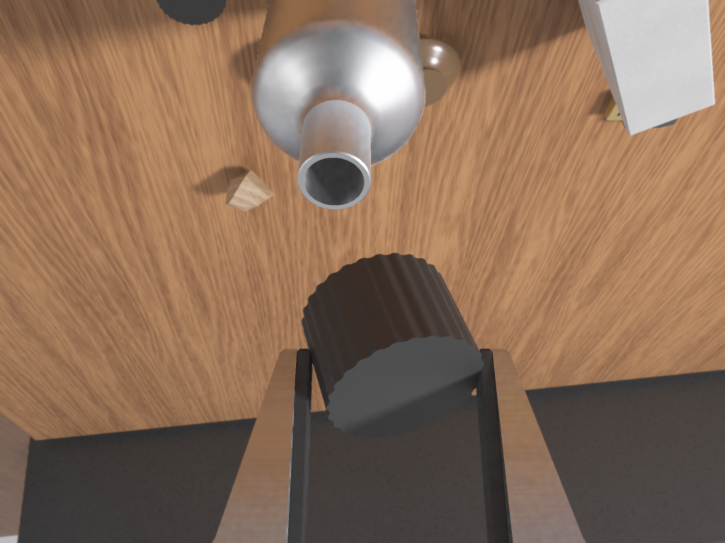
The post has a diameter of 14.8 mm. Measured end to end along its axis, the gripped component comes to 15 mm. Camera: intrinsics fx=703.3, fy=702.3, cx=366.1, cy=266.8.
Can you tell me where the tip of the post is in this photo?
[334, 182]
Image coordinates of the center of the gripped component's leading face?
[374, 307]
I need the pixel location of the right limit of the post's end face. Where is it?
[371, 183]
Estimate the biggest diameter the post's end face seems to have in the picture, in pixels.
74 px
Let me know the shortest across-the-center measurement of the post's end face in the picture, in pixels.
58 px
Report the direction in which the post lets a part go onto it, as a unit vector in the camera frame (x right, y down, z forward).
[0.00, -0.71, 0.71]
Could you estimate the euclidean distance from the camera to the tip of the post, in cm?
14.2 cm
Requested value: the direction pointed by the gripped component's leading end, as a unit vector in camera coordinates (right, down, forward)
[-0.28, -0.68, 0.68]
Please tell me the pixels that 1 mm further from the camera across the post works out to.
4.0
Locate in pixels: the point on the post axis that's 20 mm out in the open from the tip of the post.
[330, 251]
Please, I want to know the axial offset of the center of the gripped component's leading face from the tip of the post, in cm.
4.28 cm
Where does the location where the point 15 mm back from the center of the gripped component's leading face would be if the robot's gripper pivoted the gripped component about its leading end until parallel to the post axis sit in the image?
[375, 393]
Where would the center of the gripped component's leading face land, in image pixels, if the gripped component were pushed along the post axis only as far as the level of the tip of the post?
[372, 139]
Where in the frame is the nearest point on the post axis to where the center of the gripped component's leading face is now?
[325, 351]
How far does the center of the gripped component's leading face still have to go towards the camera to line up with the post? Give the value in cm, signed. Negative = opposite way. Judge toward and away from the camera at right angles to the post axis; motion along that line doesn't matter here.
-1.05
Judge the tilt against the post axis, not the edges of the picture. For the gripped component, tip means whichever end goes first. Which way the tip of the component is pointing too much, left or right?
It points too much to the left.
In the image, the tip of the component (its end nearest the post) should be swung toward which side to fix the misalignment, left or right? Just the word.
right
